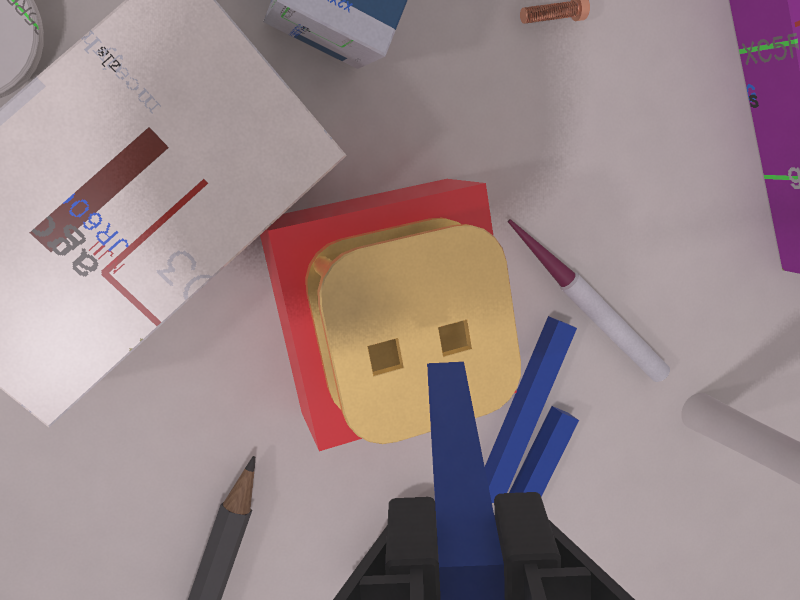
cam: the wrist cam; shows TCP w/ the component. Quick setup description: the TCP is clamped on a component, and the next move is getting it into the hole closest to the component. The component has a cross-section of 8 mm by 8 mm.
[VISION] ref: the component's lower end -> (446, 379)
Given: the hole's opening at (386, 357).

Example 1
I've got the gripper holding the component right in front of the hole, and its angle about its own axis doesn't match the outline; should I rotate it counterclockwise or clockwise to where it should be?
Rotate it 6.7° counterclockwise.
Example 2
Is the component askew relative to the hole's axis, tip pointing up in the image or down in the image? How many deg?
4.0° up
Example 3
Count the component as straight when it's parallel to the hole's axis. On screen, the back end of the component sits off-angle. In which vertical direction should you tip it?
Up
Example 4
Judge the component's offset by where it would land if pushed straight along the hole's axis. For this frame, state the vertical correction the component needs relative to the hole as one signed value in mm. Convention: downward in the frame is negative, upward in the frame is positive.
-3 mm
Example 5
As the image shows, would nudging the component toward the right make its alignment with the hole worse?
Yes
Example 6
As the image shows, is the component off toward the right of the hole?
Yes
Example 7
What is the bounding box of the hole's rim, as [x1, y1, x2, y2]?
[367, 338, 403, 376]
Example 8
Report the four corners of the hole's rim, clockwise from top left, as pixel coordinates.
(367, 346), (398, 338), (403, 367), (373, 376)
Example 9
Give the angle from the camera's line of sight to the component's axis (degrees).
22.5
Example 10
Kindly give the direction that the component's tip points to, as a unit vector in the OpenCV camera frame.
[0.01, -0.28, 0.96]
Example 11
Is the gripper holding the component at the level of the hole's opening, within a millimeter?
no
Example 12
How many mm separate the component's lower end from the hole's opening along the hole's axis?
30 mm
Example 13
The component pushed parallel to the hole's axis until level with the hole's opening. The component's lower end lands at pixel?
(405, 343)
